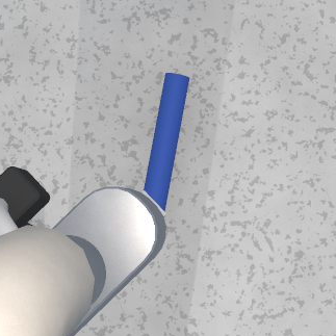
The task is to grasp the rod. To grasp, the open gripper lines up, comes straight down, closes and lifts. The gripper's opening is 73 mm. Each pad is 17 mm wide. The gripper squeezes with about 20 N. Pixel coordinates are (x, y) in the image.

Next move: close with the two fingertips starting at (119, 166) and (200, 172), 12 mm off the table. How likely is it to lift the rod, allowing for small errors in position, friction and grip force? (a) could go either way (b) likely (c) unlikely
a
